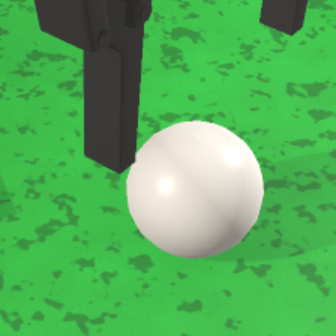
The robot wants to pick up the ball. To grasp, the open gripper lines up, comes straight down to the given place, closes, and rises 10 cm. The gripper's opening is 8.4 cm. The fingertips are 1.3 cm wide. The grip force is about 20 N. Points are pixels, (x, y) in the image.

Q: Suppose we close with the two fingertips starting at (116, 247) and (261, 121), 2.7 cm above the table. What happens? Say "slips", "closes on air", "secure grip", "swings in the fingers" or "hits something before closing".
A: secure grip
